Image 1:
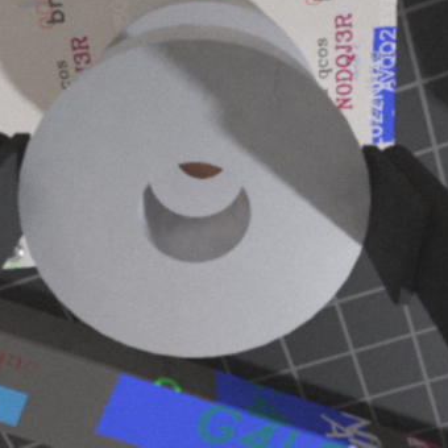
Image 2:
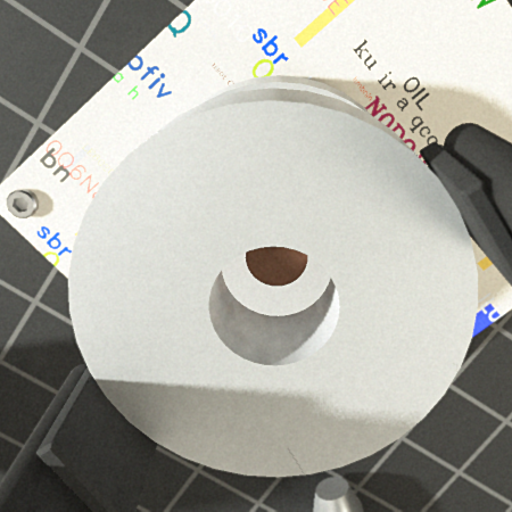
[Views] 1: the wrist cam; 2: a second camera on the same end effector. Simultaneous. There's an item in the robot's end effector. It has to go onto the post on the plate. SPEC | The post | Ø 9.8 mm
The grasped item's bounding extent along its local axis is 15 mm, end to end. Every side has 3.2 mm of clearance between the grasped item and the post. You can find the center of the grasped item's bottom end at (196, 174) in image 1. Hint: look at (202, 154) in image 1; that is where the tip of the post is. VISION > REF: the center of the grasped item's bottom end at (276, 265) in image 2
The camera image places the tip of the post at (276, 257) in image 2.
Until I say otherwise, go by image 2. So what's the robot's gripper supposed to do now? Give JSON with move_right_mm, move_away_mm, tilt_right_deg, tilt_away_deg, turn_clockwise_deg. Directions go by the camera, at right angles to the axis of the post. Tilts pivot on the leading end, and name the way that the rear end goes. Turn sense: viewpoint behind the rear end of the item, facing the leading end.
{"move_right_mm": -0.1, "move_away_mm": 1.3, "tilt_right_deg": 0, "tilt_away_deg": 0, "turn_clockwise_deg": 0}
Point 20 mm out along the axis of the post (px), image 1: (201, 203)
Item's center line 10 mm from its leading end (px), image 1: (195, 199)
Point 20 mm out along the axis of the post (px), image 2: (272, 312)
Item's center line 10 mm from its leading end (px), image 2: (275, 293)
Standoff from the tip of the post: 7 mm
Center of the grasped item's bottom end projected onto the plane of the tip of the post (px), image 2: (278, 249)
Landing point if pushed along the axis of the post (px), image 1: (196, 159)
